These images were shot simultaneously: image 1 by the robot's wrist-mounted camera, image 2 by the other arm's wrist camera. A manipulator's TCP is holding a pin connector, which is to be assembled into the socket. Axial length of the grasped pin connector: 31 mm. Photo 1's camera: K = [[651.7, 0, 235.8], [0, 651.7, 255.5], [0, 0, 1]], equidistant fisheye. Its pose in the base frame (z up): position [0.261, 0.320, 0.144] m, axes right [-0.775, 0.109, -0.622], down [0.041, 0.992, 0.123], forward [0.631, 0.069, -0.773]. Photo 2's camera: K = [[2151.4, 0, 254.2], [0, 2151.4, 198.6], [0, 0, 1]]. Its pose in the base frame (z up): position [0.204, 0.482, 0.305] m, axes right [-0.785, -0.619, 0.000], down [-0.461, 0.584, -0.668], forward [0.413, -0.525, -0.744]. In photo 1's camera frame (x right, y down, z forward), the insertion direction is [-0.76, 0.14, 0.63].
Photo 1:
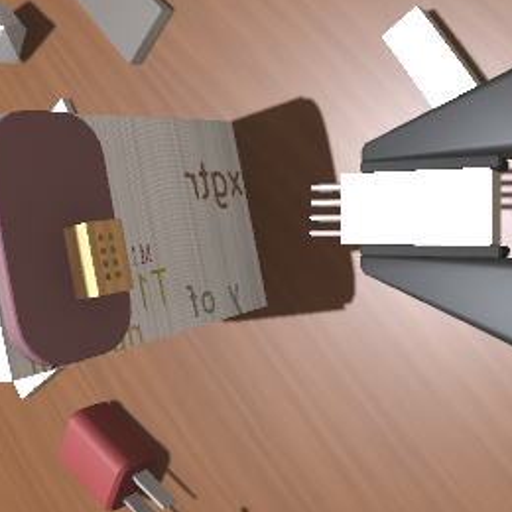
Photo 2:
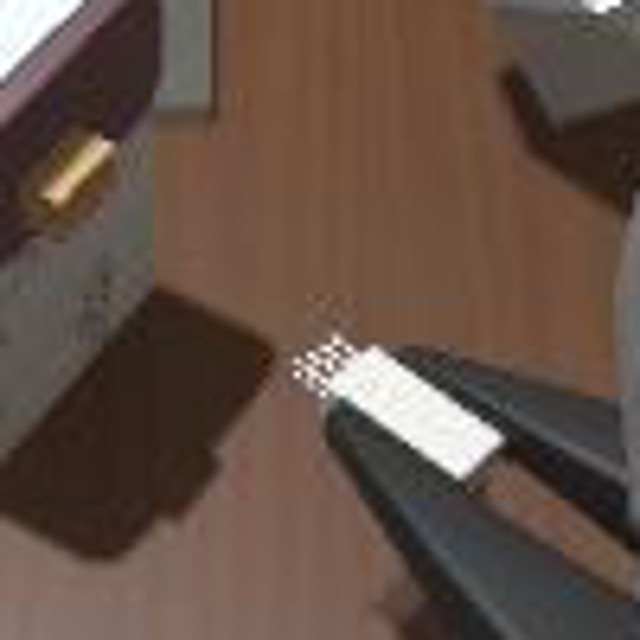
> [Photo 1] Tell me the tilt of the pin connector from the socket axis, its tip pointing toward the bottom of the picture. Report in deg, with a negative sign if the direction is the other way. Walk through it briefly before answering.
Tip at (315, 210)
30 mm back along its center line: (487, 207)
If it were straight, that would be at (483, 174)
The difference has a component of 33.6 px toward the bottom of the picture
At about 6.78 px/mm, that's 33.6 / 6.78 = 5.0 mm
Its rear end leans asin(5.0 / 30) = 10° that way, so its tip points toward the top of the picture
Final answer: -10

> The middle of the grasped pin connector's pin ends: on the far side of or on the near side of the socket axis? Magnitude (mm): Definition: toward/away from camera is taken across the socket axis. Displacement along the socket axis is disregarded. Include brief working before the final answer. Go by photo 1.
Photo 1: tip at (315, 210), socket at (110, 256)
Photo 2: tip at (312, 355), socket at (88, 194)
Let g be the gap along the axis, d the offset away from photo 1's camera, and s the offset downward in photo 1
s ≈ 0.2 mm
In photo 1 it looks 35.2 mm out along the axis: 0.64 g + 0.77 d = 35.2
In photo 2 it looks 40.7 mm out along the axis: 0.91 g + 0.36 d - 0.23 s = 40.7
Solving: g = 39.8 mm, d = 12.7 mm
Final answer: 12.7 mm to the far side

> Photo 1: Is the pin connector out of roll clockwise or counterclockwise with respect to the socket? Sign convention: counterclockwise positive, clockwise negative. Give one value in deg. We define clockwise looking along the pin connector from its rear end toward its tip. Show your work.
Across its tip, its midline runs from (315, 235) to (316, 186)
Matched to the socket, that would run from (317, 235) to (314, 186)
So it's rolled about 7° clockwise
Final answer: -7
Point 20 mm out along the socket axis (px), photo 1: (182, 239)
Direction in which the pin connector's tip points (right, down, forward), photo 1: [-0.79, -0.02, 0.61]
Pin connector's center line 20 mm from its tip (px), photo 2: (416, 428)
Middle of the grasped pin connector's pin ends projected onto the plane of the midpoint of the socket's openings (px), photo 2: (95, 246)
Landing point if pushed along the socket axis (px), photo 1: (155, 246)

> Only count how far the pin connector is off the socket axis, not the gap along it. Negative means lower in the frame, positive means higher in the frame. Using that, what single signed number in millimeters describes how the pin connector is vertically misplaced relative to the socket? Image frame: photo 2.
-6.8 mm

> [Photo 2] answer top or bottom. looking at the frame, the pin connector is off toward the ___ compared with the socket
bottom

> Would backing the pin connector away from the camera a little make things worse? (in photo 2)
Yes

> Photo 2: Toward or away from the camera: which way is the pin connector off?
Away from the camera
